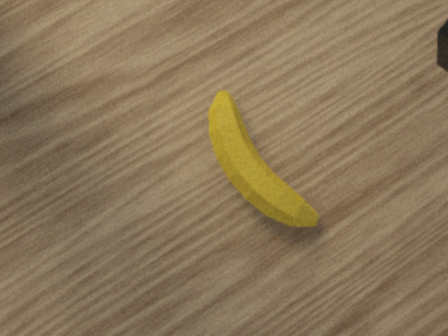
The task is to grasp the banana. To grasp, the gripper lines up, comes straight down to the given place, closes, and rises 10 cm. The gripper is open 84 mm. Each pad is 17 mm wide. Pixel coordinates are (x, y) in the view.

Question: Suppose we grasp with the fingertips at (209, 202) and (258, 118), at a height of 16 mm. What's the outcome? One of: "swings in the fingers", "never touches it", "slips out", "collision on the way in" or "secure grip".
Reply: slips out
